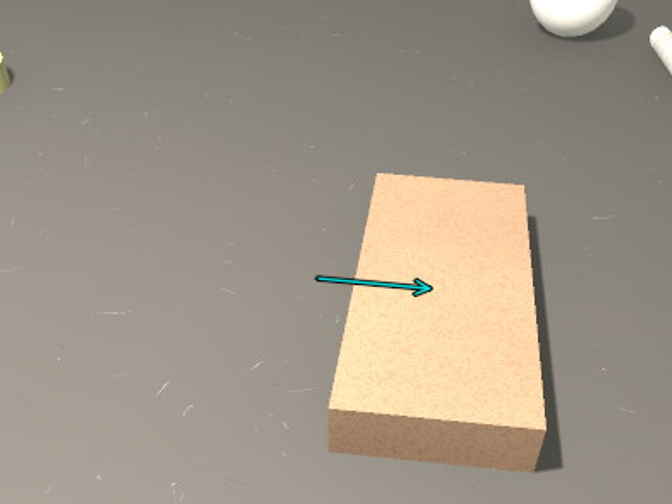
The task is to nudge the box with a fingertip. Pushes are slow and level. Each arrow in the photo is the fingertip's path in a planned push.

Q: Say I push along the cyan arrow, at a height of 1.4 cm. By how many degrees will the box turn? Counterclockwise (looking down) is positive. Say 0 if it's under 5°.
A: 0

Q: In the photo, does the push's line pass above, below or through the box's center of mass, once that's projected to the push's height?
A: Through it

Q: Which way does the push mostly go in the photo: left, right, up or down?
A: right

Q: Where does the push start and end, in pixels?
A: From [318, 278] to [429, 288]
